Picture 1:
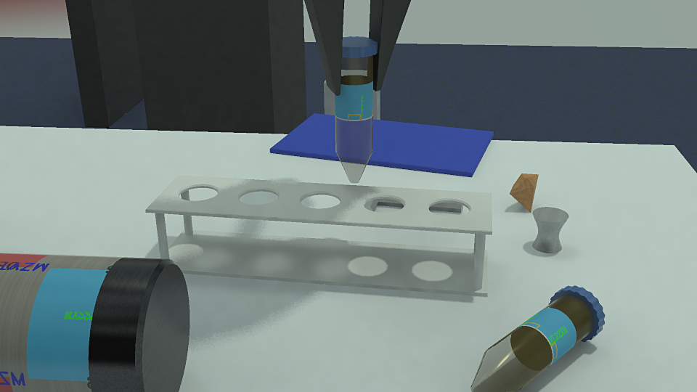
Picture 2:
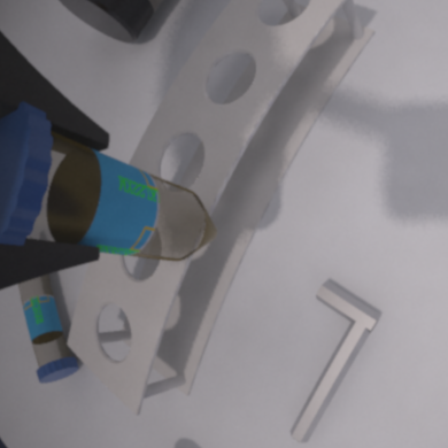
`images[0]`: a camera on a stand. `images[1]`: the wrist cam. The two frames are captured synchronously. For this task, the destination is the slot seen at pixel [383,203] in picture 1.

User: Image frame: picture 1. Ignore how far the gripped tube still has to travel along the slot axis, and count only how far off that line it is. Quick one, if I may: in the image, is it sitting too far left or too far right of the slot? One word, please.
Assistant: left
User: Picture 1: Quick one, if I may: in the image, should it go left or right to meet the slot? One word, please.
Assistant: right
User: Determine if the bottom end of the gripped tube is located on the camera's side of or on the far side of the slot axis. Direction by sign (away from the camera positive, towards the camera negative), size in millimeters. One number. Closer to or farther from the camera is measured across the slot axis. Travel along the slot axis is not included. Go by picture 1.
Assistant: 30.6
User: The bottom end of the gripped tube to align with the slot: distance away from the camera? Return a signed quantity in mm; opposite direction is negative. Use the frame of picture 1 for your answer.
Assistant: -30.6
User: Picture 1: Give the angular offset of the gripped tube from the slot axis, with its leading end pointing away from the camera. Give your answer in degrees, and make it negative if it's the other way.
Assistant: 0
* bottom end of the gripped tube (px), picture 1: (354, 181)
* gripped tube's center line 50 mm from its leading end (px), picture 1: (353, 100)
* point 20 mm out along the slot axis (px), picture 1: (384, 170)
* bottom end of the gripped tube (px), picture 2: (210, 232)
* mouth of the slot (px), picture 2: (139, 249)
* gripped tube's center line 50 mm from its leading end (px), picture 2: (106, 205)
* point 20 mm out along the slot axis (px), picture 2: (102, 244)
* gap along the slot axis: 0.2 mm
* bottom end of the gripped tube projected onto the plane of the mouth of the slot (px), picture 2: (211, 232)
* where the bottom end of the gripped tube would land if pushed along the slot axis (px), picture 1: (354, 181)
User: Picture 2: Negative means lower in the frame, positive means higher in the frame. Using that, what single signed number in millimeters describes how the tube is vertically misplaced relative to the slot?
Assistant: +10.4 mm
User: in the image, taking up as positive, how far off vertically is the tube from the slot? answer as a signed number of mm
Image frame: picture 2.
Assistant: +10.4 mm
